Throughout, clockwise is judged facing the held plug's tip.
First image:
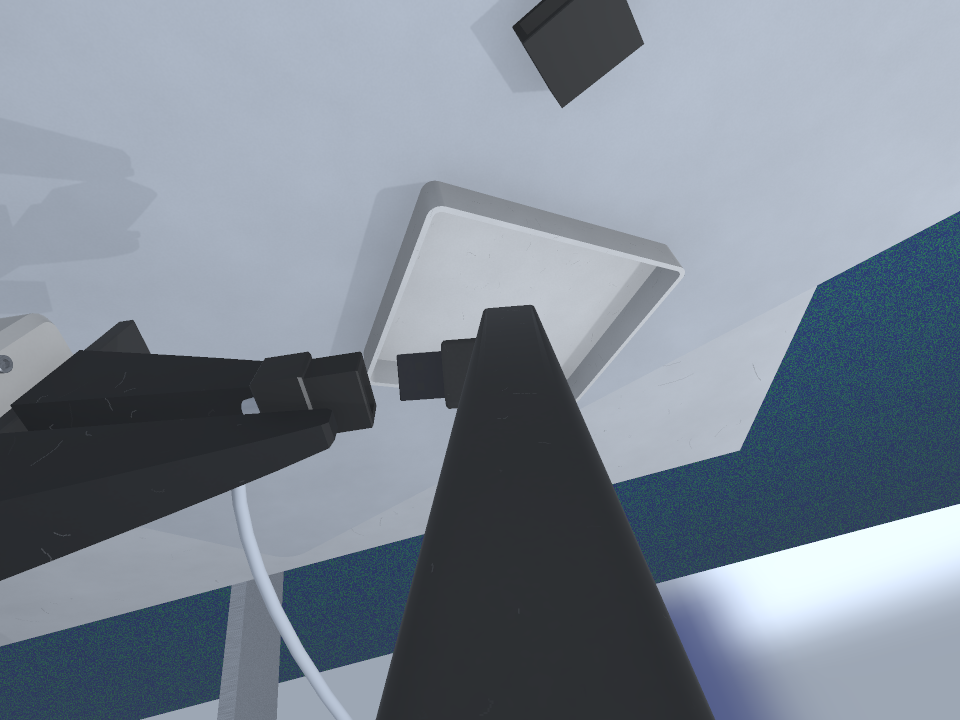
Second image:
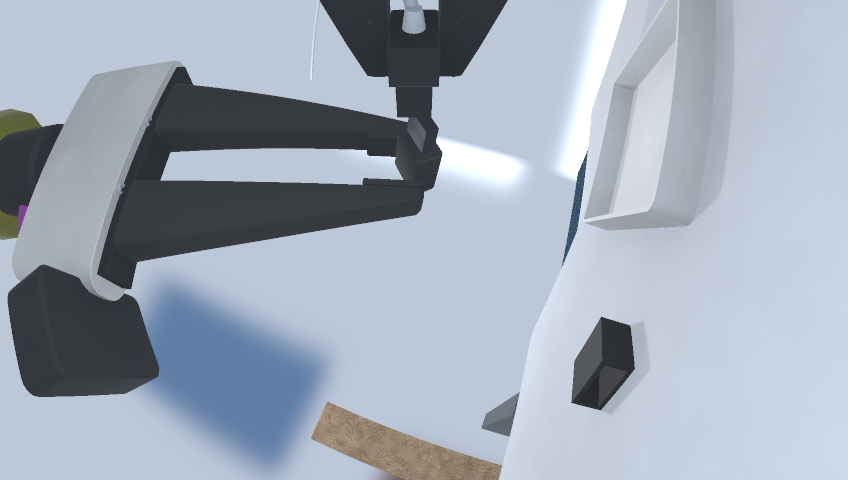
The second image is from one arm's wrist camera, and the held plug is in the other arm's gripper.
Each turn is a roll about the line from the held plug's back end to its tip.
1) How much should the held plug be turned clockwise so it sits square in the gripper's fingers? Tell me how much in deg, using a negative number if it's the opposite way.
27
